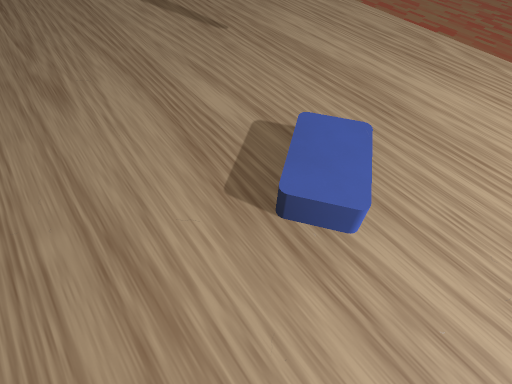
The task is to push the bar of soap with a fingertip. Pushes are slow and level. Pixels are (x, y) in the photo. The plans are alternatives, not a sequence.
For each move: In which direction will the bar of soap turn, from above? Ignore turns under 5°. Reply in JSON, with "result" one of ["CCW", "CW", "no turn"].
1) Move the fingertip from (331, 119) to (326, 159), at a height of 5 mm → {"result": "no turn"}
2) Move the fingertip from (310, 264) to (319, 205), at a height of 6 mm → {"result": "no turn"}
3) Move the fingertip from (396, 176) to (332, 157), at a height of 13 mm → {"result": "CCW"}
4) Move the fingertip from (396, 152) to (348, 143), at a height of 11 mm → {"result": "CCW"}
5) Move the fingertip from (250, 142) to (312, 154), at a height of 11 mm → {"result": "CW"}
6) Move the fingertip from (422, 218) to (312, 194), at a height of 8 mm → {"result": "CW"}
